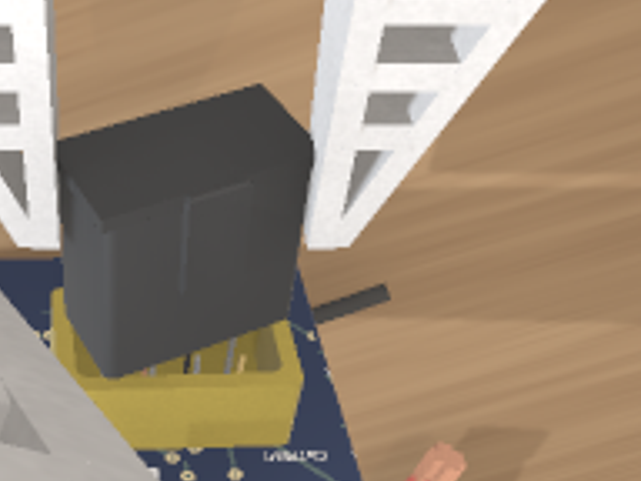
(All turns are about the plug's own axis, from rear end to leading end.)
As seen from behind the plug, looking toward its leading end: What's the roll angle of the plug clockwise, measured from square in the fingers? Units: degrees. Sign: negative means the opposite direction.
-25

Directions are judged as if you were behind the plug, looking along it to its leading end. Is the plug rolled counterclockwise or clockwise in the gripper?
Counterclockwise
